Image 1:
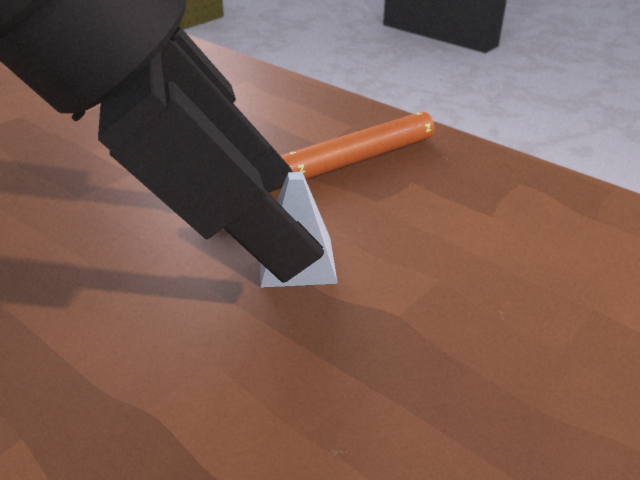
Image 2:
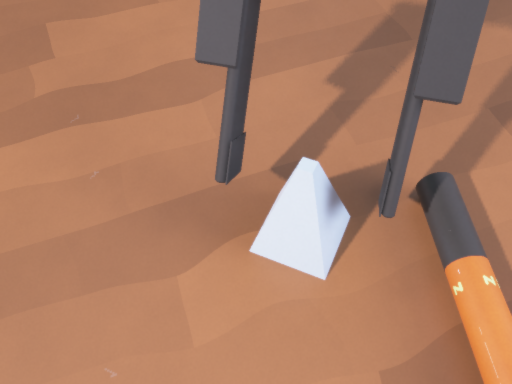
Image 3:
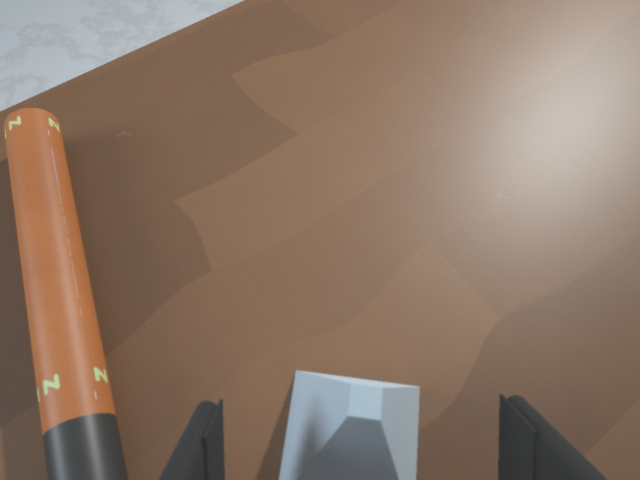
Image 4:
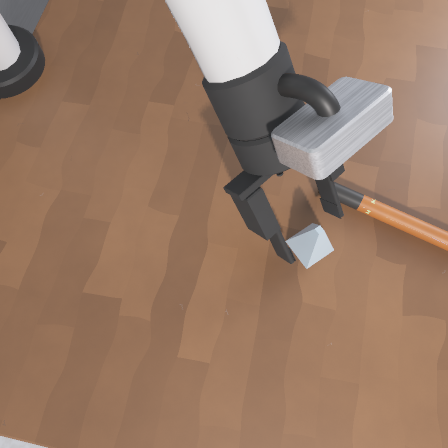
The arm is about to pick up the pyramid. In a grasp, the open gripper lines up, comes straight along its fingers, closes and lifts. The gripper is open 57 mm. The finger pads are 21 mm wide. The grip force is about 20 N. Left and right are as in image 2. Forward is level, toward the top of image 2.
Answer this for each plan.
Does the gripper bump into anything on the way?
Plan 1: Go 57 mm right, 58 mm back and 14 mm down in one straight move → Yes
